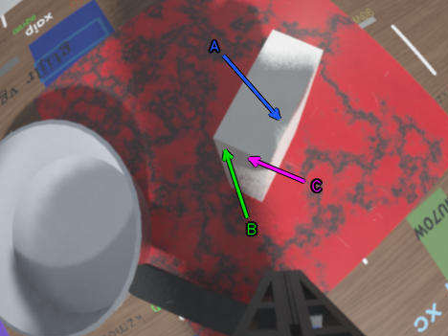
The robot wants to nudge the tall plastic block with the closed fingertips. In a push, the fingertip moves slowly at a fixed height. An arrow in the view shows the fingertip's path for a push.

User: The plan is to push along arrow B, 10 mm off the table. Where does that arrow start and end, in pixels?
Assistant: From [246, 216] to [225, 151]

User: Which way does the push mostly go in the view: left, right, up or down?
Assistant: up

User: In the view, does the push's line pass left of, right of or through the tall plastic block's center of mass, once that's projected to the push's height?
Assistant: Left of it

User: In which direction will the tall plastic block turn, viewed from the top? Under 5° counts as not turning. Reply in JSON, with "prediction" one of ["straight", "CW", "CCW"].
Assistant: {"prediction": "CW"}
